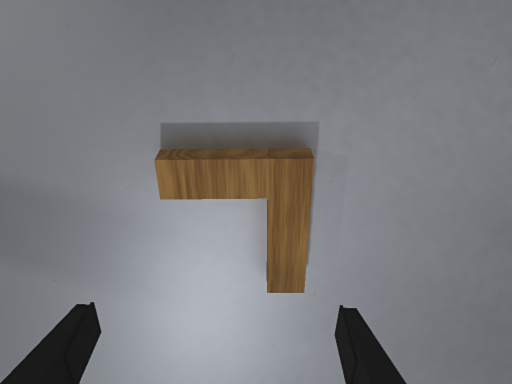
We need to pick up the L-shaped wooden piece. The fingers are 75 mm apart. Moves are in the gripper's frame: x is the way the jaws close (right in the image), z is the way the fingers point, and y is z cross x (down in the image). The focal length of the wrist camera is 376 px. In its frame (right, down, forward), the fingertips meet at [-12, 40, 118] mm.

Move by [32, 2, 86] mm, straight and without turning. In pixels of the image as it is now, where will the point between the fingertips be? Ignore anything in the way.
[294, 191]

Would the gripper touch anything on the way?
No.
